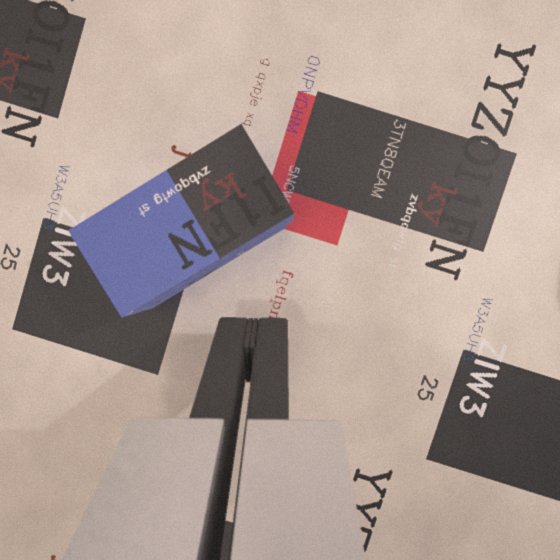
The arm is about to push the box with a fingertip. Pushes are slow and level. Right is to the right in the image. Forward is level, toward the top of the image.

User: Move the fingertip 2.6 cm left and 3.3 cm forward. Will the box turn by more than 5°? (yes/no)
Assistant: yes

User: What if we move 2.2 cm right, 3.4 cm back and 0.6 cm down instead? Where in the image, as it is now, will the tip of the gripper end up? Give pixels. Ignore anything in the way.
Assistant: (317, 424)
